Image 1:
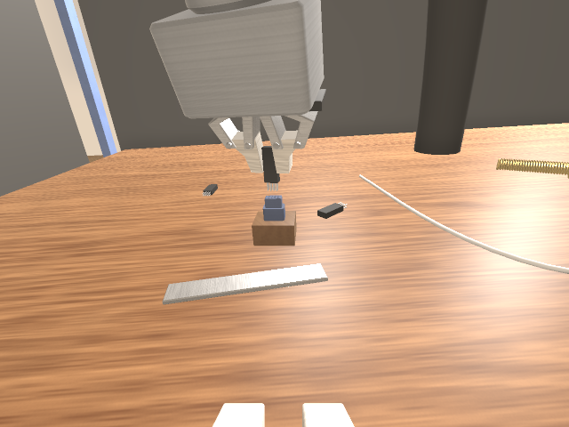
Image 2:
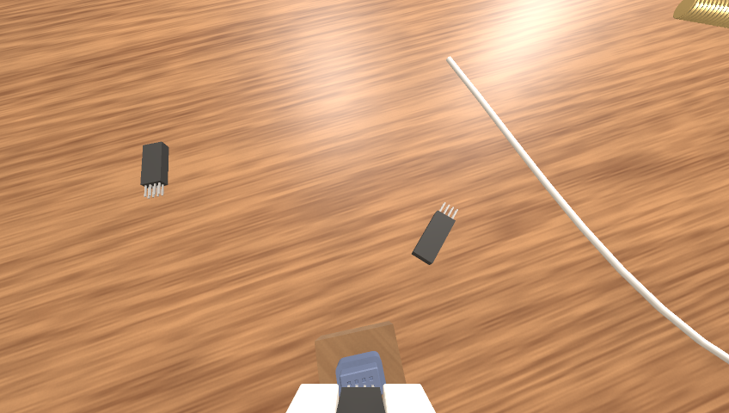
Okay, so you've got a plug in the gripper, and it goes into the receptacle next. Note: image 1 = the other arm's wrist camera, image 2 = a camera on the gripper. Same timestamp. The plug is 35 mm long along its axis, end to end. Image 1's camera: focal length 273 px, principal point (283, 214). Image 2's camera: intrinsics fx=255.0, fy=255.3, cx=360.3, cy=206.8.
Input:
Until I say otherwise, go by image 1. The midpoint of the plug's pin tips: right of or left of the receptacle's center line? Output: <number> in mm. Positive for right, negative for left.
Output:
0.0
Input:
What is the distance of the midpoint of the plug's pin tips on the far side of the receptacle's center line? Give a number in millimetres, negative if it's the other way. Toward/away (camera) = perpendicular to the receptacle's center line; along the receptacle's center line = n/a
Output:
0.0
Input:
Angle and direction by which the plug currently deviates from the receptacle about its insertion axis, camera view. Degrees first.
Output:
11° clockwise
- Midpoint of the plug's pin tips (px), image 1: (272, 190)
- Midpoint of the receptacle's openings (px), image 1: (273, 197)
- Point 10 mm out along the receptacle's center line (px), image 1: (272, 185)
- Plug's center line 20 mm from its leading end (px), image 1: (271, 166)
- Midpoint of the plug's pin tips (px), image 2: (360, 391)
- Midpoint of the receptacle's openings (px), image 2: (360, 385)
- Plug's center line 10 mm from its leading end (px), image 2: (360, 402)
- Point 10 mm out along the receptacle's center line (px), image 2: (360, 395)
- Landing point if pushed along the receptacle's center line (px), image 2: (360, 385)
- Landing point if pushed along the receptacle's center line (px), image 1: (273, 197)
